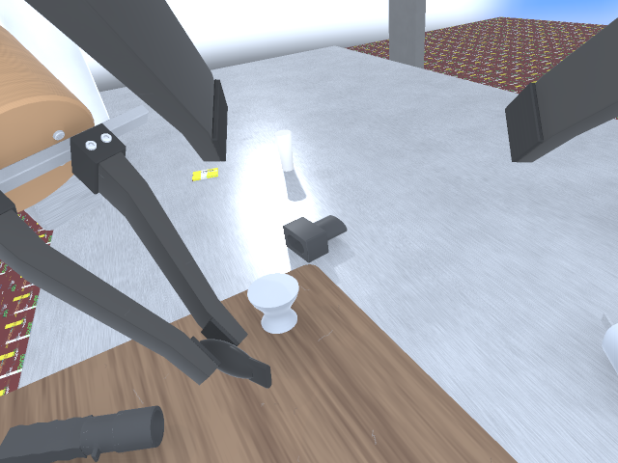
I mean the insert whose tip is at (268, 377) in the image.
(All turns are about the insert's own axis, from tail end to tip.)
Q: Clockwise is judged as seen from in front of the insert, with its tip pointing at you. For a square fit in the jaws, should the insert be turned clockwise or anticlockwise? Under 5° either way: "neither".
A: anticlockwise

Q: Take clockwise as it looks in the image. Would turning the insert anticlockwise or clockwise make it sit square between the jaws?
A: anticlockwise

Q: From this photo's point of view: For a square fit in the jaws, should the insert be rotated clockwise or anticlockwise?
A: anticlockwise
